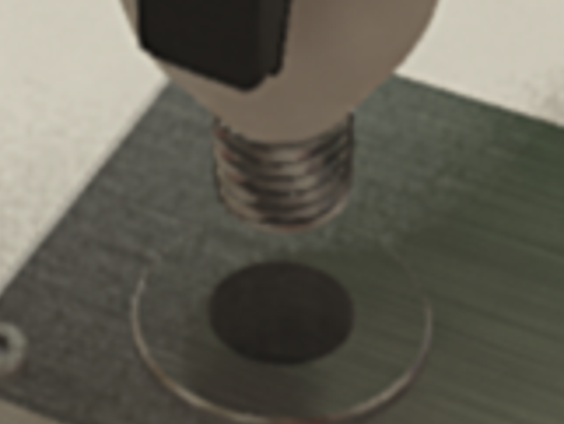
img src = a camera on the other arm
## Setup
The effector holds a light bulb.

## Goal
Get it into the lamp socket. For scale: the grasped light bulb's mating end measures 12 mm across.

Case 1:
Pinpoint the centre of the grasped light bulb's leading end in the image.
[284, 184]
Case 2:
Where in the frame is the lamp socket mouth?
[281, 312]
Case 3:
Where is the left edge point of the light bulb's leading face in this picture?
[216, 183]
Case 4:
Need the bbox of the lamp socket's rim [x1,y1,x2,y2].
[207, 261, 355, 365]
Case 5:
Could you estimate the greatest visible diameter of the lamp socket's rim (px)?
148 px
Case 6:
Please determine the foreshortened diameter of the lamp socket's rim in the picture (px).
104 px
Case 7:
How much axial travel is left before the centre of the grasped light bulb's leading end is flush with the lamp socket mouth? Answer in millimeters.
12.8 mm
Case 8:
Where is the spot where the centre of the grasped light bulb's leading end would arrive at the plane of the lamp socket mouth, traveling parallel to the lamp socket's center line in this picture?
[278, 292]
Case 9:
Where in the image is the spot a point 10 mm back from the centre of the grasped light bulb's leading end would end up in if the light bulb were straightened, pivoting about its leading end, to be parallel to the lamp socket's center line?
[288, 93]
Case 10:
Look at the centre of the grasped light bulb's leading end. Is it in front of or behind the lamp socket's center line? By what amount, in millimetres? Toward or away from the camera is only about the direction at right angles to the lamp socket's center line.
Behind, 2.4 mm
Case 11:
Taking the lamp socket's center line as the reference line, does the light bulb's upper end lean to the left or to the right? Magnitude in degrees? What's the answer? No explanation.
Left, 3 deg
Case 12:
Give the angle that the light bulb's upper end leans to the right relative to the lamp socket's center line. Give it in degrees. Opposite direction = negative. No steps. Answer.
-3
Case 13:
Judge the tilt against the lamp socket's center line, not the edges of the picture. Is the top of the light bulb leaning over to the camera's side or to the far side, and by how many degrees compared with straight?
To the camera's side, 7 degrees.
